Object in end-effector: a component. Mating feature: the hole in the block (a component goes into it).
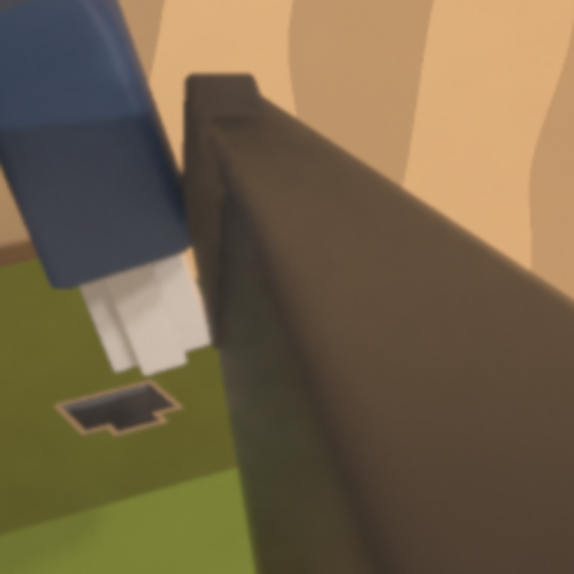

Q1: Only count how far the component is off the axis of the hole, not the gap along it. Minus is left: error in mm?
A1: 6 mm
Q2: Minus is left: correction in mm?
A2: -6 mm
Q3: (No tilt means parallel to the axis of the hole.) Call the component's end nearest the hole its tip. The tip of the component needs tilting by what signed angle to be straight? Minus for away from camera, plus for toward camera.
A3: +12°
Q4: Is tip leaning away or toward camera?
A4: away
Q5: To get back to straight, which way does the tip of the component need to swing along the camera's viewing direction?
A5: Toward the camera
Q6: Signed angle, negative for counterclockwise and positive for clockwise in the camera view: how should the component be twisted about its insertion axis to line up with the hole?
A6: -24°
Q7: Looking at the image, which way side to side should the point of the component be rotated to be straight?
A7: Left
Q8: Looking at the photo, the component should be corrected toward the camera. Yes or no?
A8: No
